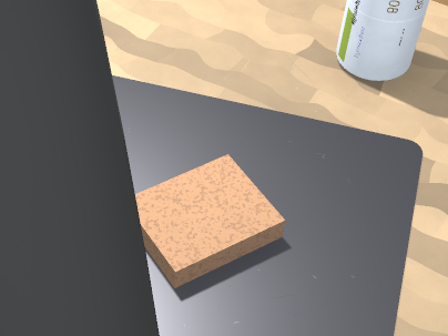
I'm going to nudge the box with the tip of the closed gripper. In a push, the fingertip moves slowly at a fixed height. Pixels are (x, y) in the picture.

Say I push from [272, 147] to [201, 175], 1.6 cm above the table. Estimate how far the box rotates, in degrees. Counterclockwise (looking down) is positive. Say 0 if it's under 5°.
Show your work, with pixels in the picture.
In the picture, it goes mostly left.
The center of mass is at [202, 218]. Projected to the push's height, it's at [202, 213].
The push's line passes above the center of mass.
Pushing left, above the center of mass, turns it counterclockwise.
Answer: 20
